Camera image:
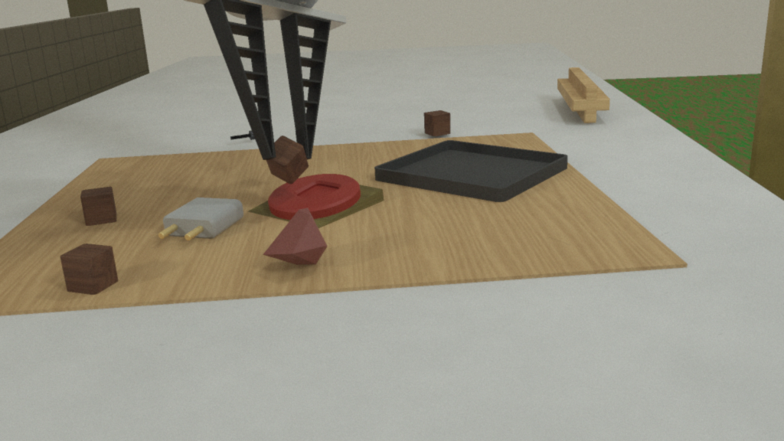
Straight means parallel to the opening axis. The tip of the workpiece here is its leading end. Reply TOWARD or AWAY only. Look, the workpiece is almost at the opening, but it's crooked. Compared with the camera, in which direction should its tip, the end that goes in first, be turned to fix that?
TOWARD

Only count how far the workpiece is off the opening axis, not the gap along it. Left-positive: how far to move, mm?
-16.8 mm

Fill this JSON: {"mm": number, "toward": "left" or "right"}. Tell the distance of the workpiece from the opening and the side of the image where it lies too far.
{"mm": 16.8, "toward": "left"}

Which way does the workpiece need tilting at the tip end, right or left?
Left

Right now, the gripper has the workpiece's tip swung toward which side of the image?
Right
